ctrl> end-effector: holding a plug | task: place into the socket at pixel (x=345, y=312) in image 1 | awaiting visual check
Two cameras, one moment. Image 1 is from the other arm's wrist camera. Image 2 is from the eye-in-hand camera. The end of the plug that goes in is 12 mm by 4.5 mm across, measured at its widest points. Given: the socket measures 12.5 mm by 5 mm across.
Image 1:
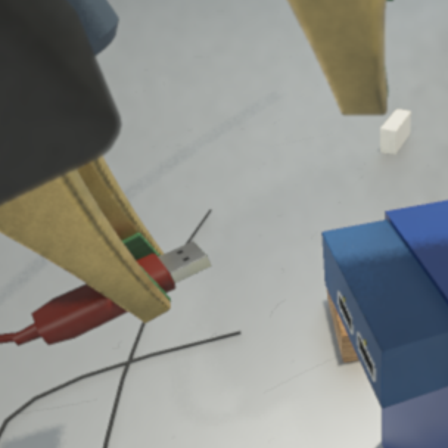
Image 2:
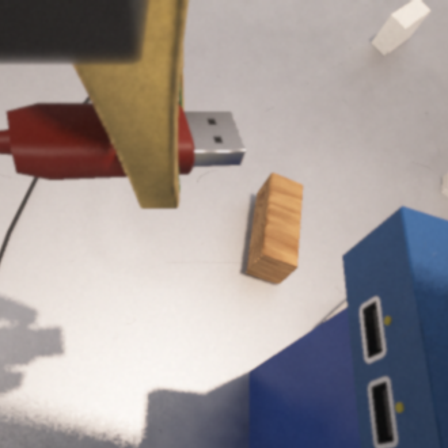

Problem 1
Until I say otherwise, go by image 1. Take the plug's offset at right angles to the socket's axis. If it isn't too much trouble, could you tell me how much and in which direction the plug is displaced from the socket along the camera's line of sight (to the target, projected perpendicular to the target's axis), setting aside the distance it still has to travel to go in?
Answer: 28 mm away from the camera
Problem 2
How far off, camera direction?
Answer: 28 mm too far from the camera.
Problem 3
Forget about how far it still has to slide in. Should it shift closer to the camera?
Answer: Yes
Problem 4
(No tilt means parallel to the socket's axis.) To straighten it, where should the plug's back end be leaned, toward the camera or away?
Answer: It should be leaned away from the camera.
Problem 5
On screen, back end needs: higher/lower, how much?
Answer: Higher, 16°
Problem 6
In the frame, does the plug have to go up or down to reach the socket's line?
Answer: It has to go down in the frame.
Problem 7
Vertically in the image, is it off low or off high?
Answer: High
